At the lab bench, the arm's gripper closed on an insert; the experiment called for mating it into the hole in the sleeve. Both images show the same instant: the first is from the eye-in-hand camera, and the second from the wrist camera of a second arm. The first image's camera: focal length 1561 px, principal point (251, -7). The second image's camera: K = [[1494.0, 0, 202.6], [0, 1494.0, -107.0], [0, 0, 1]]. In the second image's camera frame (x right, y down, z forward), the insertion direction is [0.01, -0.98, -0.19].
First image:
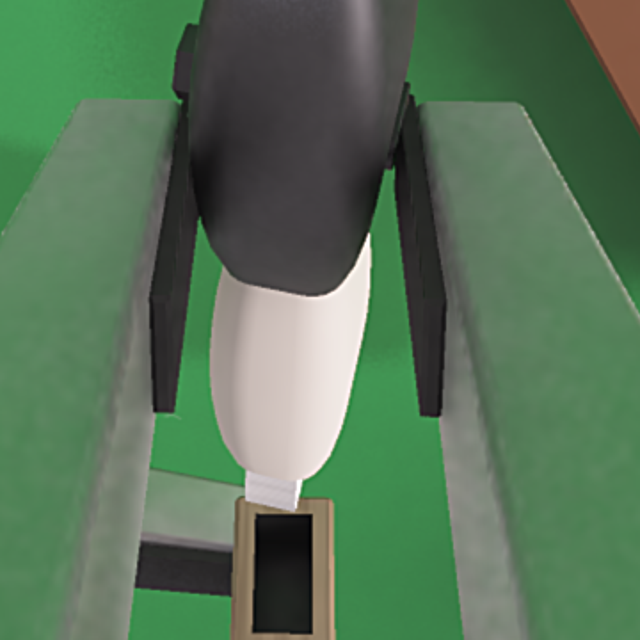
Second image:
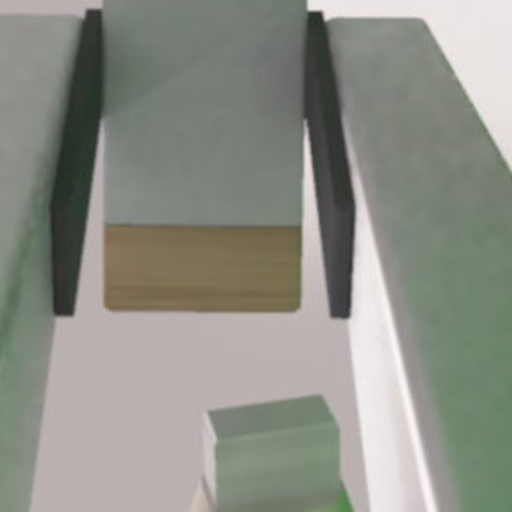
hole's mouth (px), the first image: (283, 572)
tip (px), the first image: (282, 457)
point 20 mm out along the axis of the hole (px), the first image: (282, 455)
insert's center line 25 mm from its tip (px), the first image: (294, 271)
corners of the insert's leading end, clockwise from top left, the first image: (271, 405), (316, 415), (294, 511), (246, 500)
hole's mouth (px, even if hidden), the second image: (202, 288)
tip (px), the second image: (270, 416)
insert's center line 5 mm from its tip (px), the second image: (272, 475)
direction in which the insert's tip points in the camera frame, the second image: [-0.03, -0.97, -0.22]
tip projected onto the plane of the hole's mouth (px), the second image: (272, 289)
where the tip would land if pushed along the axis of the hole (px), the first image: (283, 514)

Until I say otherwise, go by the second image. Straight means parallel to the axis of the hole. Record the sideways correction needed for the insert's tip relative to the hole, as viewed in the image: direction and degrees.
Right, 2°

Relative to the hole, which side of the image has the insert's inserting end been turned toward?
Left

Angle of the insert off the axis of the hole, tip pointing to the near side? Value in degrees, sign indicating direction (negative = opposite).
2

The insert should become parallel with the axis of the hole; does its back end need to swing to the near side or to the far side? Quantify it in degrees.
2 deg to the near side

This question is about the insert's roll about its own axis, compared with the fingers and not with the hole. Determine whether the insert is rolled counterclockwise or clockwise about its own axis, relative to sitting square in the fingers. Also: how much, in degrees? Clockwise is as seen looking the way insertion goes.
12 deg clockwise

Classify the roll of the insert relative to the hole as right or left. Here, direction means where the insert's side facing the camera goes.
right

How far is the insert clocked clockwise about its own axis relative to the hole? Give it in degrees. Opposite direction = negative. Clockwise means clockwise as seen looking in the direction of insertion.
12

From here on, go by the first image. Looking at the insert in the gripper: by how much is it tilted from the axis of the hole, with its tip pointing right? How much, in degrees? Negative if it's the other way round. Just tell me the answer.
-2

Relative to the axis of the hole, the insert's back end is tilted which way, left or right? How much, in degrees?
2 deg right
